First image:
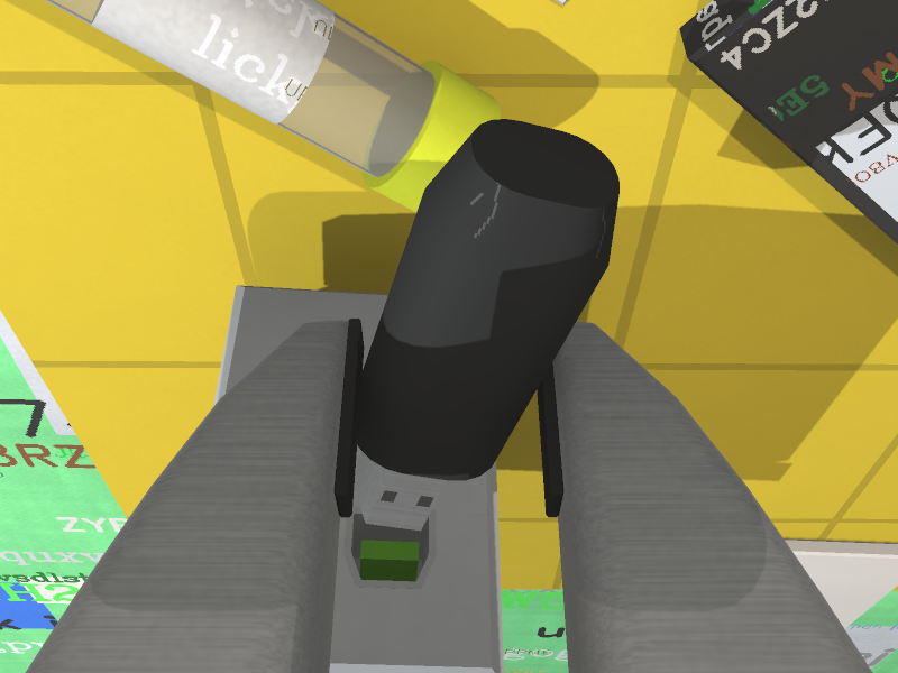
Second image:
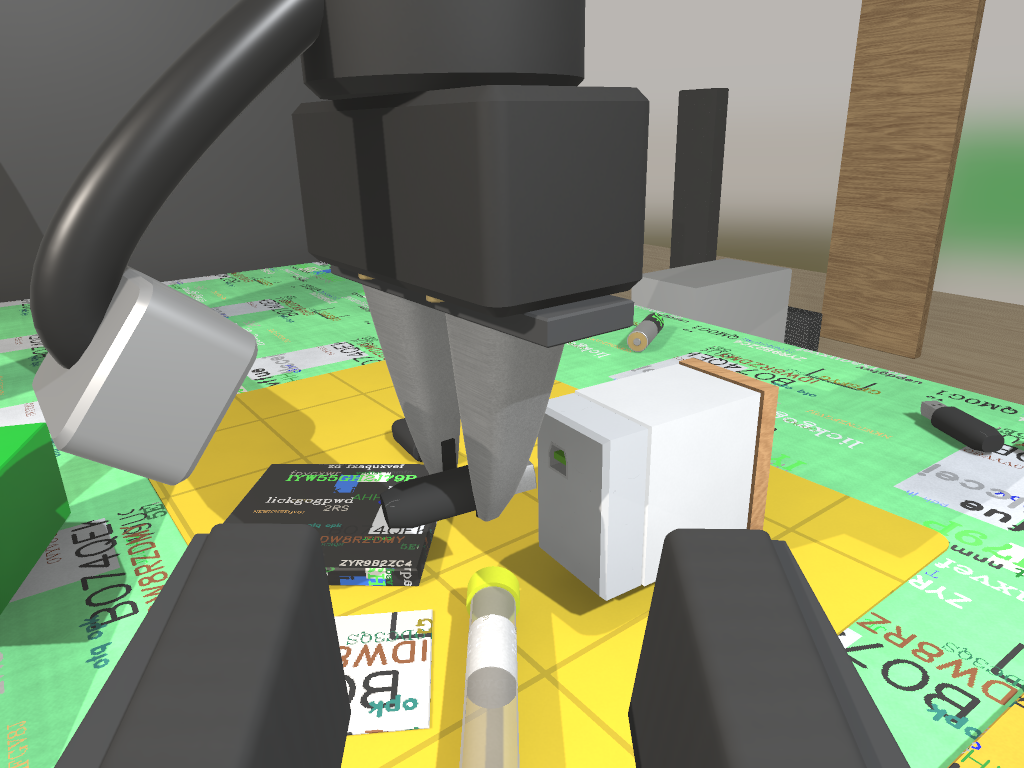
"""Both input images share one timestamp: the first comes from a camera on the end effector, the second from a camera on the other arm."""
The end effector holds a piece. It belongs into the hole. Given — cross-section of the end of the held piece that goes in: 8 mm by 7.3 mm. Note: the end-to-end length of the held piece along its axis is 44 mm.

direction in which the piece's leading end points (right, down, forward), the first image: [-0.28, 0.64, 0.71]
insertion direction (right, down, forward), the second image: [0.85, -0.20, 0.49]
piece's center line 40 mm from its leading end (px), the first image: (528, 202)
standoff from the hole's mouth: 9.9 mm
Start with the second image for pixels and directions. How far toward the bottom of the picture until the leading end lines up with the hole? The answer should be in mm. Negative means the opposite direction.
-0.9
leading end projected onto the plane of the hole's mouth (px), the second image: (558, 462)
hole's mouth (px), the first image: (390, 547)
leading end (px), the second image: (530, 471)
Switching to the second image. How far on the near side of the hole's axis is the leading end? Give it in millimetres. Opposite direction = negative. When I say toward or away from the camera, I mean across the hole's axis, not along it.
-0.5
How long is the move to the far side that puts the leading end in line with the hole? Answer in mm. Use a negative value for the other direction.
-0.5
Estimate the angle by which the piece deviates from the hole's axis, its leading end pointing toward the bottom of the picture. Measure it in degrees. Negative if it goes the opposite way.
2.1
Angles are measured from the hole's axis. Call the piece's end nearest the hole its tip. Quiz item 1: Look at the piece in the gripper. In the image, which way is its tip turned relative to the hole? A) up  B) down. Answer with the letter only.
B
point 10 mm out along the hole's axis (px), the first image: (394, 505)
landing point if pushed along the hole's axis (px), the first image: (390, 538)
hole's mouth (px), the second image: (557, 459)
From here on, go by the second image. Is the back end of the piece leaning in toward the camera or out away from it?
away
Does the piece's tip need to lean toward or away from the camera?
It needs to lean away from the camera.
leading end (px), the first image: (393, 496)
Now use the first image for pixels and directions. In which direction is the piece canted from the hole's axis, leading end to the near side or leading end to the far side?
near side
